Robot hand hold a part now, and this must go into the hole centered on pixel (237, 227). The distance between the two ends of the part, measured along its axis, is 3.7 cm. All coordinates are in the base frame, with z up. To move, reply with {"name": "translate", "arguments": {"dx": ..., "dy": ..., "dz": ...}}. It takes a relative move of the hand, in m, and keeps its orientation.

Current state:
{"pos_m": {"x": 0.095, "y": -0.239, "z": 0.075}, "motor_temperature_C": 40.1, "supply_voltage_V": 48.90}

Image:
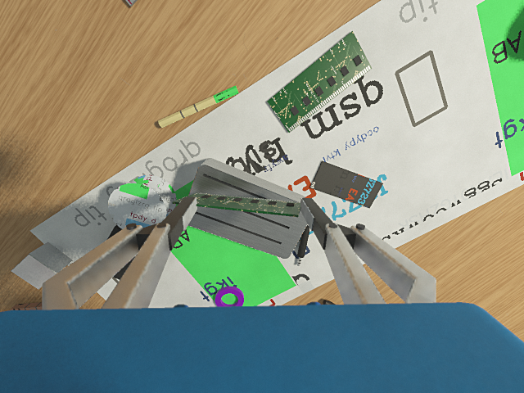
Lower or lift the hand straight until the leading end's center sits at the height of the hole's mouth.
{"name": "translate", "arguments": {"dx": 0.000, "dy": 0.000, "dz": -0.016}}
